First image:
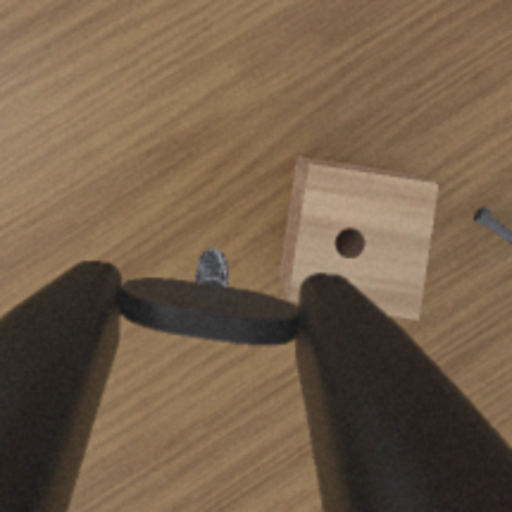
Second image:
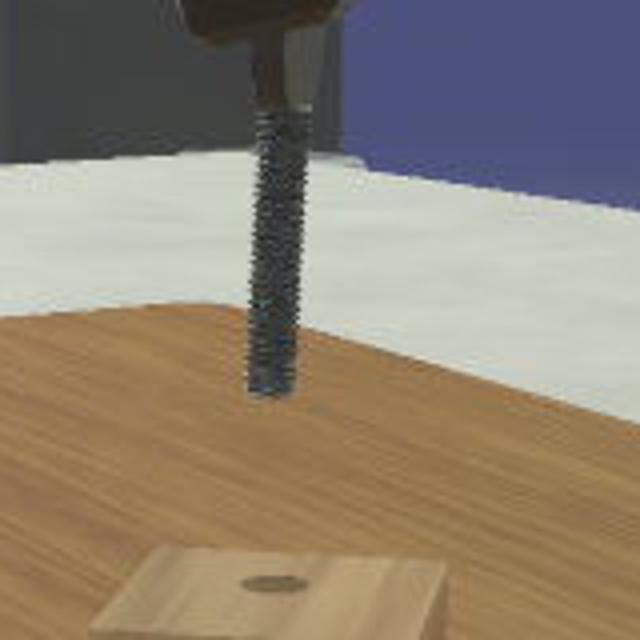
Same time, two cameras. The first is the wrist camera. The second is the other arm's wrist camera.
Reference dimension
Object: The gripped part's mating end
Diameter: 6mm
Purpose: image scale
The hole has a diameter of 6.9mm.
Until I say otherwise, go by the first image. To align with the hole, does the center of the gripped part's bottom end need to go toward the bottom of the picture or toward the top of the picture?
up

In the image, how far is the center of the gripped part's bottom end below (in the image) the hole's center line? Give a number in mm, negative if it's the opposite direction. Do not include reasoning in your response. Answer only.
1

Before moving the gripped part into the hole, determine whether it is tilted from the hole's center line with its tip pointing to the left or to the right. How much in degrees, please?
0°

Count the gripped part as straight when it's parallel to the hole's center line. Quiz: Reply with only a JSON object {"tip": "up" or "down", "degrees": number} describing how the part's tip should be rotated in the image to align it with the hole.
{"tip": "up", "degrees": 3}

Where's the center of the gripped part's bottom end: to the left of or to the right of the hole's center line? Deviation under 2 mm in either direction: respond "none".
left

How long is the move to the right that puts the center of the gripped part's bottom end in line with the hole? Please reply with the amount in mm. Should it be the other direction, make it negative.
30
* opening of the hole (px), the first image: (350, 243)
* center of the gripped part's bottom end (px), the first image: (212, 263)
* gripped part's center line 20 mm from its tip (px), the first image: (211, 283)
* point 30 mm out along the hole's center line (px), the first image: (381, 276)
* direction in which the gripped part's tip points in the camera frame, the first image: [-0.04, 0.08, 1.00]
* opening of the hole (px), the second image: (275, 584)
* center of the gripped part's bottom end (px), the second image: (269, 394)
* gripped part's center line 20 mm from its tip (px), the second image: (279, 206)
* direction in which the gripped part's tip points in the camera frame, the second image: [-0.07, 0.93, 0.36]
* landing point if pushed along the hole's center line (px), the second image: (269, 508)
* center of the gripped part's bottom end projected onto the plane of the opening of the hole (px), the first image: (213, 250)
